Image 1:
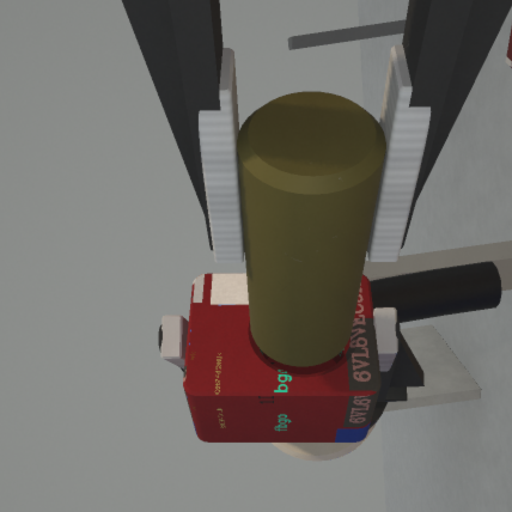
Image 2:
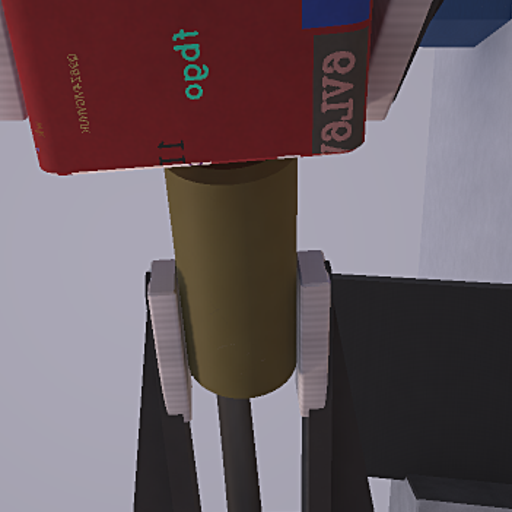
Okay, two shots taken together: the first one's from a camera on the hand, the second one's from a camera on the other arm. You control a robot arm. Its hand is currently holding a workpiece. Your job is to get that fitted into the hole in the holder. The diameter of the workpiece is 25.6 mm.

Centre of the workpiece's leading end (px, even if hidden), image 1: (300, 326)
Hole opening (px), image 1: (303, 329)
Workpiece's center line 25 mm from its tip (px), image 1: (304, 263)
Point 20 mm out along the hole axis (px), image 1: (306, 282)
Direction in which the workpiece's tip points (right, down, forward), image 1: [0.03, 0.53, 0.85]
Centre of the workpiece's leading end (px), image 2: (228, 139)
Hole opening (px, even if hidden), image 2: (232, 107)
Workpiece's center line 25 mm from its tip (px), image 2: (235, 246)
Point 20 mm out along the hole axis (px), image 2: (238, 204)
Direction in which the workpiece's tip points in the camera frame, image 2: [-0.12, -0.79, -0.60]
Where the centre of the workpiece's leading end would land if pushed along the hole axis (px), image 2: (225, 95)
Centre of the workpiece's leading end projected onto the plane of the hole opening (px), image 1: (299, 346)

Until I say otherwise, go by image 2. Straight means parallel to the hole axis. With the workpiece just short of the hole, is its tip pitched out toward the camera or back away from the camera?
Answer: Out toward the camera

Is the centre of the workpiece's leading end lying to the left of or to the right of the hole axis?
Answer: Left

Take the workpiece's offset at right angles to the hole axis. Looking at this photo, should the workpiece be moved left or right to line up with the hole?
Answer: It should be moved right.

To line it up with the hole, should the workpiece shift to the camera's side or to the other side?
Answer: the camera's side

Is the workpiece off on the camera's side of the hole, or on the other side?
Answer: the other side

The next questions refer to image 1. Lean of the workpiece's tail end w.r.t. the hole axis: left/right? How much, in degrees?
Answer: 0 degrees

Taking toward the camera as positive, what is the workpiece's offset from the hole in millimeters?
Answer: 5 mm
